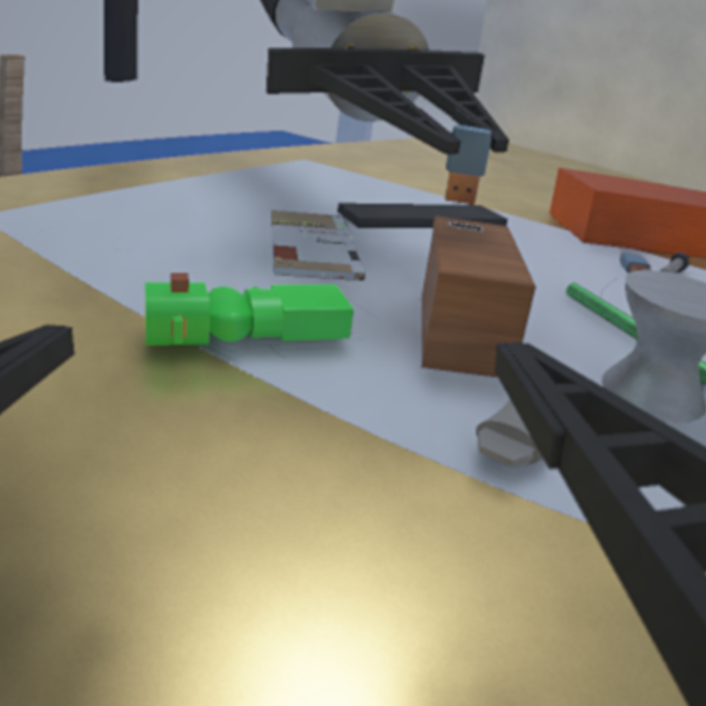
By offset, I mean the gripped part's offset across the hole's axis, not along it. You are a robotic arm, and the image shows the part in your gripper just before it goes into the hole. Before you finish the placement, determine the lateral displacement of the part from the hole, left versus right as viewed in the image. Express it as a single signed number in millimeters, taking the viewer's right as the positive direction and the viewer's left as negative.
-4.3 mm
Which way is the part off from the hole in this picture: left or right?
left
